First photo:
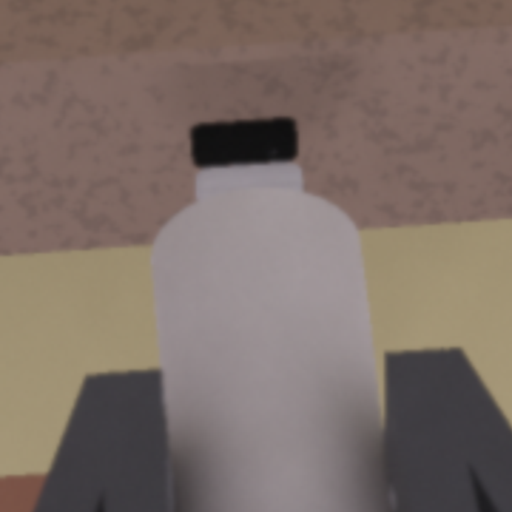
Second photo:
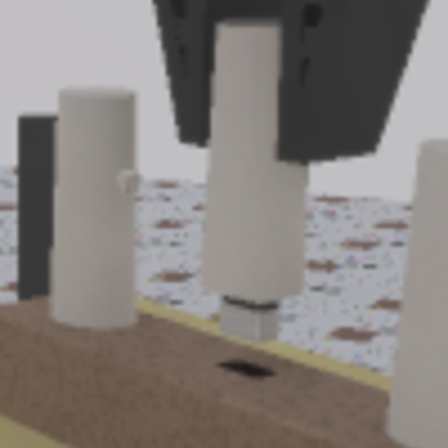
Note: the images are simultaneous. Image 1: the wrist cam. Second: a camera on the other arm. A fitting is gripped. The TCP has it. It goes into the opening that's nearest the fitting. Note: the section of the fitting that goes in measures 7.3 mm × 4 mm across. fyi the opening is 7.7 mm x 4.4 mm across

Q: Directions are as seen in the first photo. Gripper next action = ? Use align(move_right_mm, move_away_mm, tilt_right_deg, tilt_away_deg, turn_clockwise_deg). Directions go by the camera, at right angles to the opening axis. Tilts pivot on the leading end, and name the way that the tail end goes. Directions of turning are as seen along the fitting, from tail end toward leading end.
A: align(0.0, 0.0, 0, 0, 0)
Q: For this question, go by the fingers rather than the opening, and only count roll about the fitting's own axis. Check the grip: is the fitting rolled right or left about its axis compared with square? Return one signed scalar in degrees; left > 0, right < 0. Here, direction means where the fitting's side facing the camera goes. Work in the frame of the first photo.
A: 0
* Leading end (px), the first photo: [248, 186]
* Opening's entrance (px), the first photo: [244, 142]
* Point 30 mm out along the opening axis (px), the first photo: [280, 484]
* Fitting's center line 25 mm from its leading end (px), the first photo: [279, 477]
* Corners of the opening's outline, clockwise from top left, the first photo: [188, 123], [297, 115], [299, 162], [192, 169]
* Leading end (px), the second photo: [248, 335]
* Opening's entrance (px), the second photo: [246, 369]
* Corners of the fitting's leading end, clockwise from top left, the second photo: [217, 332], [240, 326], [280, 339], [257, 345]
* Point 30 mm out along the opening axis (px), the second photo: [259, 136]
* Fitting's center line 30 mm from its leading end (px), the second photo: [260, 100]
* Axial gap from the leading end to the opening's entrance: 4 mm
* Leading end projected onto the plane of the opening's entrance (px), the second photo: [246, 369]
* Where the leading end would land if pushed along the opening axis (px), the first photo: [244, 142]
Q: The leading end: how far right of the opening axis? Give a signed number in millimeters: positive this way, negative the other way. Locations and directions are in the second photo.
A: 0
